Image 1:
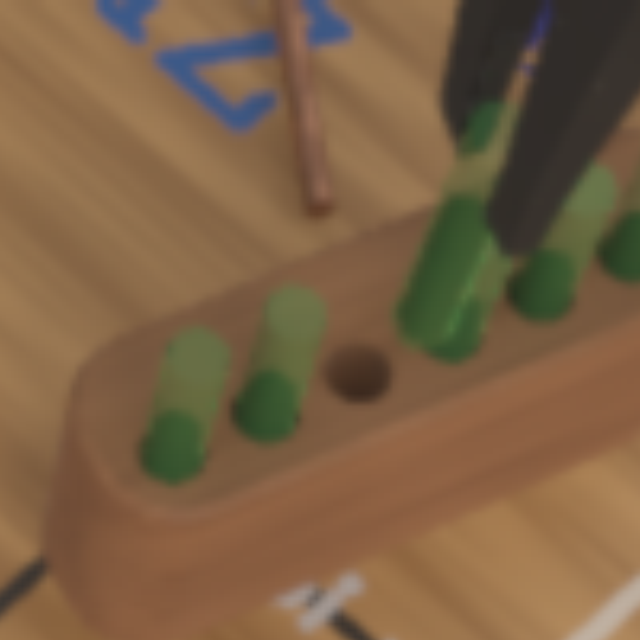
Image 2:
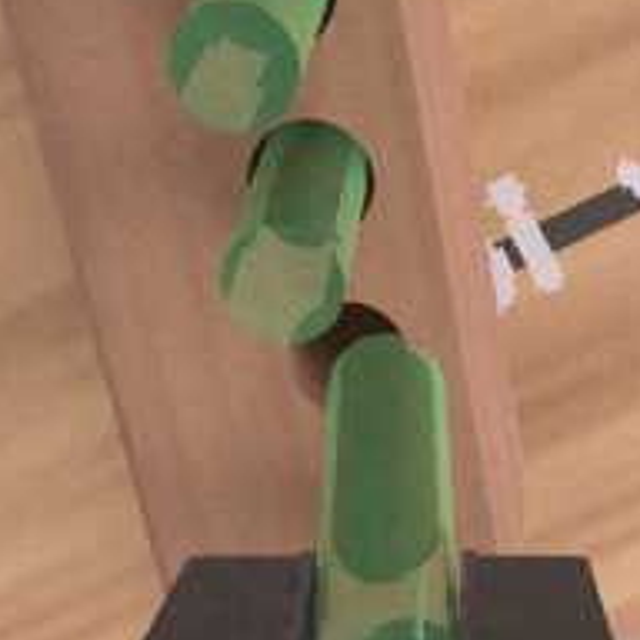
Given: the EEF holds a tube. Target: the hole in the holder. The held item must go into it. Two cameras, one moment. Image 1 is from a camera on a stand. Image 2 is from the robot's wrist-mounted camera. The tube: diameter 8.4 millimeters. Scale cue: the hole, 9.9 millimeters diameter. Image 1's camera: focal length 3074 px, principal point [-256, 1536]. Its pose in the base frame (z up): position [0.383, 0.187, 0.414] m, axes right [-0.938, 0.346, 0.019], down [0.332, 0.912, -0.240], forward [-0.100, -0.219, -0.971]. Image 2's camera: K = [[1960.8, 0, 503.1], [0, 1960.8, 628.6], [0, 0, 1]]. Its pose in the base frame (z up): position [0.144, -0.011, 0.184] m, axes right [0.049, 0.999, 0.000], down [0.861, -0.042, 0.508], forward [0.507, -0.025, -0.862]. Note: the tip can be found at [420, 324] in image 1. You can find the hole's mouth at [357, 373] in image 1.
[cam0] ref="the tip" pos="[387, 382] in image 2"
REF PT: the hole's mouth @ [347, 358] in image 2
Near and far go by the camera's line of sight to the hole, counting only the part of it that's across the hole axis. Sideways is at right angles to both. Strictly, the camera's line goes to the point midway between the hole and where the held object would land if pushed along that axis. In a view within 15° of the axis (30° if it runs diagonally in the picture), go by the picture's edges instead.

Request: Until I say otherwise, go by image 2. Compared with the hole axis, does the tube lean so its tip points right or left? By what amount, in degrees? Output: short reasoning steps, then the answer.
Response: Tip at [387, 382]
30 mm back along its center line: [386, 579]
If it were straight, that would be at [361, 580]
The difference has a component of 24.6 px right
At about 16.56 px/mm, that's 24.6 / 16.56 = 1.5 mm
Its rear end leans asin(1.5 / 30) = 3° that way, so its tip points left
Answer: Left, 3 degrees
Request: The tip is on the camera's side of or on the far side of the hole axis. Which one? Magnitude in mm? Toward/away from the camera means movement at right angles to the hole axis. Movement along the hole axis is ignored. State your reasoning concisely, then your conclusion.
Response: Image 2: tip at [387, 382], hole at [347, 358]
Image 1: tip at [420, 324], hole at [357, 373]
Let g be the gap along the axis, d the offset away from image 2's camera, and s the offset to the right in image 2
s ≈ 3.3 mm
In image 2 it looks 1.2 mm out along the axis: 0.39 g + 0.92 d - 0.02 s = 1.2
In image 1 it looks 8.2 mm out along the axis: 0.59 g - 0.37 d - 0.72 s = 8.2
Solving: g = 14.8 mm, d = -4.9 mm
Answer: Camera's side, 4.9 mm
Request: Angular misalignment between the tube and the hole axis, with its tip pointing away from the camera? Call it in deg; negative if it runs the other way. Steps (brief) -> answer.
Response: If it were straight, the tube would be seen about 24° from end-on
It's seen about 23° from end-on
Its rear end leans 24 - 23 = 1° towards the camera, so its tip points away from the camera
Answer: 1
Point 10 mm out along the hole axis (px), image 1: [373, 328]
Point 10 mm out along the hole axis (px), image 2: [338, 409]
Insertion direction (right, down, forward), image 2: [0.00, -0.51, 0.86]
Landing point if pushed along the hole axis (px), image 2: [396, 309]
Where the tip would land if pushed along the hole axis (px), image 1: [396, 389]
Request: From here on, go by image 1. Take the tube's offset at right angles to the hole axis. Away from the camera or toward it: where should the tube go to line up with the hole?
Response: Away from it
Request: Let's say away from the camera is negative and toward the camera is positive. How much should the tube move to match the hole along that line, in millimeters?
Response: -0.6 mm
